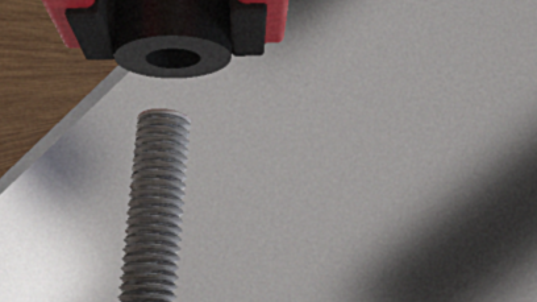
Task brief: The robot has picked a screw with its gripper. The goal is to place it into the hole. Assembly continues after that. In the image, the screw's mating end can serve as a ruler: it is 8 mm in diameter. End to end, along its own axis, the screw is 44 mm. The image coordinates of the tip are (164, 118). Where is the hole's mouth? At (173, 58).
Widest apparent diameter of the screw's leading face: 53 px
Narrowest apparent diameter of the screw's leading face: 19 px
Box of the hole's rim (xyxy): [145, 48, 200, 68]
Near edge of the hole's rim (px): (173, 48)
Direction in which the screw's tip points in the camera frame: [0.06, -0.93, 0.37]
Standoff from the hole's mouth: 11.2 mm
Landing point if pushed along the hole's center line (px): (164, 46)

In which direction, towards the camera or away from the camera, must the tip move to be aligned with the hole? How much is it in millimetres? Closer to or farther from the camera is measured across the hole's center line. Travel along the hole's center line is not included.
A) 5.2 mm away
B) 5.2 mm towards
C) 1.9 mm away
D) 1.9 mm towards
A

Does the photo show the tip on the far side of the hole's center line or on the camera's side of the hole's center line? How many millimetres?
5.2 mm to the camera's side

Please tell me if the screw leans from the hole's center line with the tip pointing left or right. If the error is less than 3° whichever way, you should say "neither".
Right

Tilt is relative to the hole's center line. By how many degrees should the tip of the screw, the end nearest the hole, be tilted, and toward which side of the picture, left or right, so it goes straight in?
5° to the left

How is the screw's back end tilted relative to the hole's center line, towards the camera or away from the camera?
Towards
